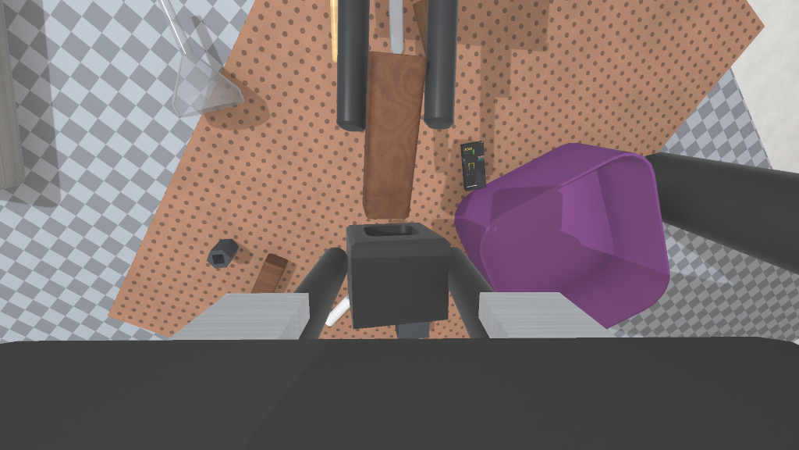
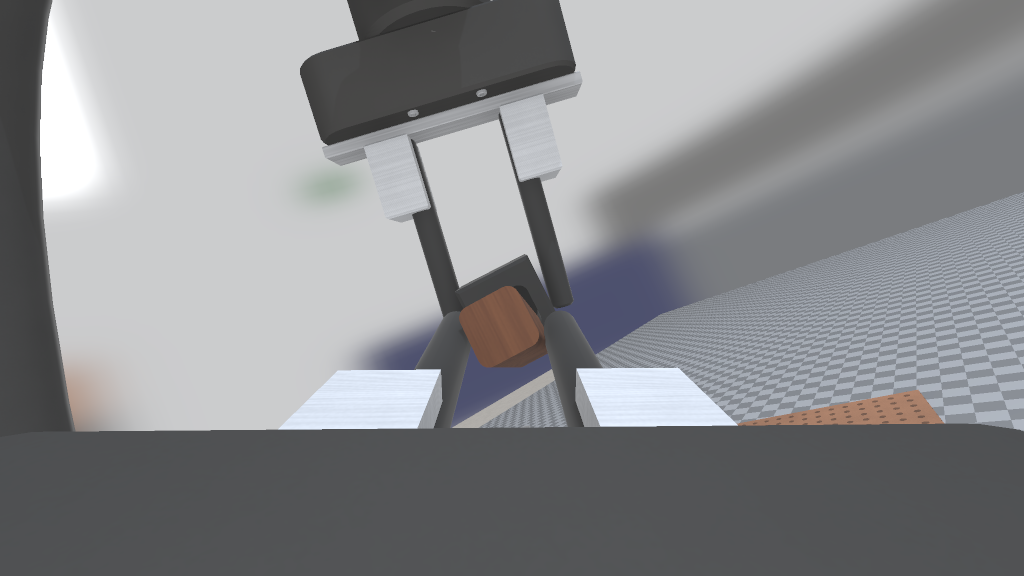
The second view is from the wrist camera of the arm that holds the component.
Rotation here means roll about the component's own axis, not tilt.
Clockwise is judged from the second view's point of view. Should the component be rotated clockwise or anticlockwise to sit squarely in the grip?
Clockwise
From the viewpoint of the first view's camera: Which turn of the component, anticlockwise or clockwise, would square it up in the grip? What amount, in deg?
27 degrees clockwise
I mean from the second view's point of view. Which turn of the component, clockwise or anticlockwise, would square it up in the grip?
Clockwise
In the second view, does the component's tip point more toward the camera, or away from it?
Away
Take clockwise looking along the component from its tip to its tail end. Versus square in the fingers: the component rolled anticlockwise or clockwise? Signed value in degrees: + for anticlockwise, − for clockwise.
-27
